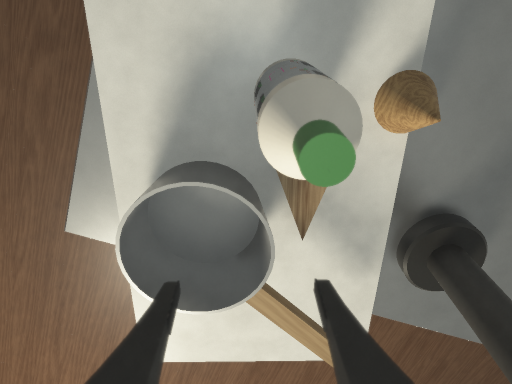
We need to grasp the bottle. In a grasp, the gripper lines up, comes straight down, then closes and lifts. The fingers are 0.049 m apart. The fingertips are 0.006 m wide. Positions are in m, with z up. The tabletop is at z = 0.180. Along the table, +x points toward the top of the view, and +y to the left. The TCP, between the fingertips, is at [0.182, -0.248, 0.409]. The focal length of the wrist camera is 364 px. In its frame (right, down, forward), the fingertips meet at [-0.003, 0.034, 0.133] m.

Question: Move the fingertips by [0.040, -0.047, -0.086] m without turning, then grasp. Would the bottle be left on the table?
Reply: Yes

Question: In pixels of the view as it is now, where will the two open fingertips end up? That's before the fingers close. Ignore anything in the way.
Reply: [287, 118] and [378, 118]
